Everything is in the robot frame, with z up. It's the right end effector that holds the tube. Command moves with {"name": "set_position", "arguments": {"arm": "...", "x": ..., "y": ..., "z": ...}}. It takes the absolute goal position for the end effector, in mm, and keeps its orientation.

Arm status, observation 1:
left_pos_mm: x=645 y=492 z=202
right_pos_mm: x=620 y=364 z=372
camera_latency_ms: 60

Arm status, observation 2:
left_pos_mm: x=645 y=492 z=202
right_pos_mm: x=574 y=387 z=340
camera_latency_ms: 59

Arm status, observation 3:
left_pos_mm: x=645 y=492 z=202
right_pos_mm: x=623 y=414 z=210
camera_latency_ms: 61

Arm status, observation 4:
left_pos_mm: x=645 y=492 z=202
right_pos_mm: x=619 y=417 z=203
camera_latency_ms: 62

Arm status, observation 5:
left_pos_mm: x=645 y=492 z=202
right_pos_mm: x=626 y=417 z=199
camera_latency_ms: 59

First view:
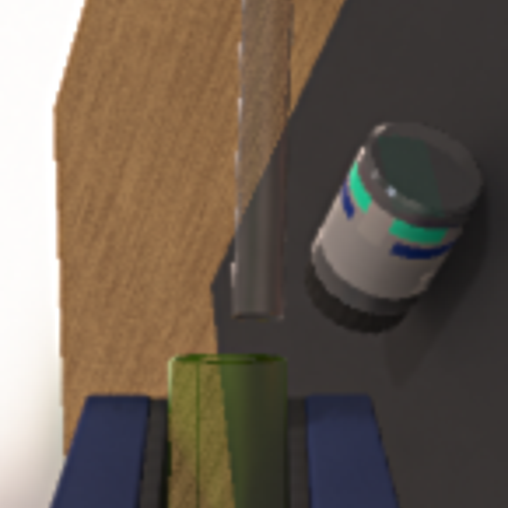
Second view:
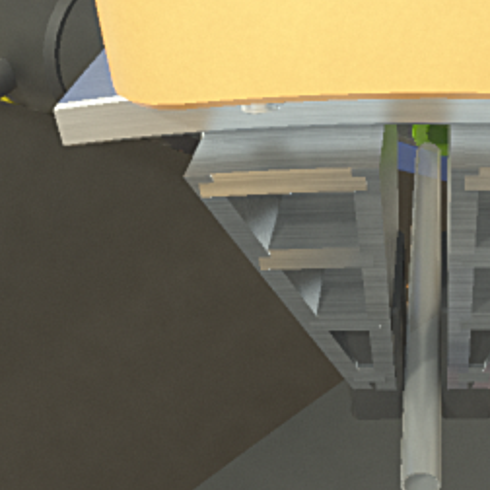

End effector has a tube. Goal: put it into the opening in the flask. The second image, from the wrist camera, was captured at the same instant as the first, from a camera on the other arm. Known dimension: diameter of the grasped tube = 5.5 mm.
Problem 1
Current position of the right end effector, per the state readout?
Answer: x=626 y=417 z=199
